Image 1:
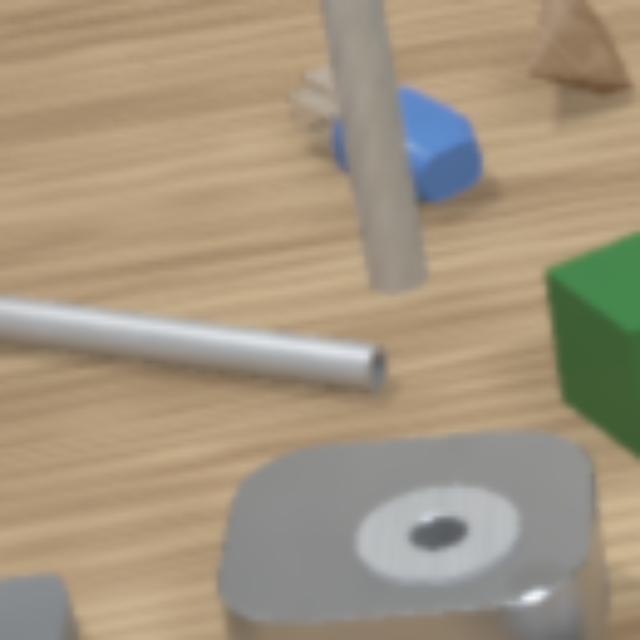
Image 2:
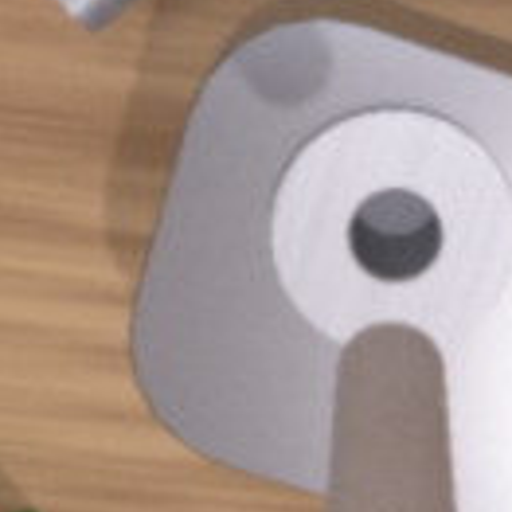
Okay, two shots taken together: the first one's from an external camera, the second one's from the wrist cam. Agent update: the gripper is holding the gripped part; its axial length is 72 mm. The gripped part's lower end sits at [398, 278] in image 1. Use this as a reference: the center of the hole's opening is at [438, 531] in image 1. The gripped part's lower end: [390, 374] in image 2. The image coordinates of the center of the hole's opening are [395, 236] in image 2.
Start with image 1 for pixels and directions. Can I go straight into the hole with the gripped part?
Yes. It's lined up and straight, so slide it straight in.
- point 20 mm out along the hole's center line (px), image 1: [417, 402]
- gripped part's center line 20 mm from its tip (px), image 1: [374, 138]
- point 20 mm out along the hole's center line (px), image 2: [393, 299]
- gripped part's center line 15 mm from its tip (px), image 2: [391, 449]
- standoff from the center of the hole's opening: 38.3 mm
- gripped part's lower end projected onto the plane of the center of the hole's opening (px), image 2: [393, 236]
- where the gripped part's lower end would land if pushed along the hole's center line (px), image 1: [438, 531]
